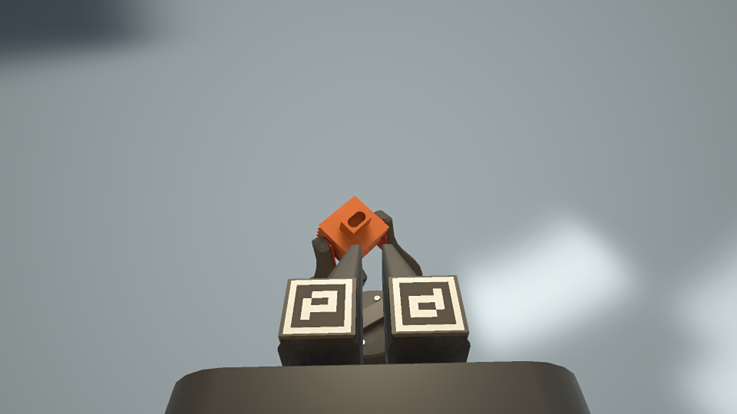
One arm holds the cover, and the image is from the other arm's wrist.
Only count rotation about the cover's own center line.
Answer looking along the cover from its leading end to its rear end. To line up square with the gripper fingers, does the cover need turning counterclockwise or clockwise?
Clockwise

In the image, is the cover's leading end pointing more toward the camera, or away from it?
Toward

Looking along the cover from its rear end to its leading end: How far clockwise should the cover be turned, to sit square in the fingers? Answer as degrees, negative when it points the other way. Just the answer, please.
-16

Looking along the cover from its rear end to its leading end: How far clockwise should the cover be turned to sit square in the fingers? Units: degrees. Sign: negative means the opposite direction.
-16

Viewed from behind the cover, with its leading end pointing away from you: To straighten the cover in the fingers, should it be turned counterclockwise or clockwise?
Counterclockwise
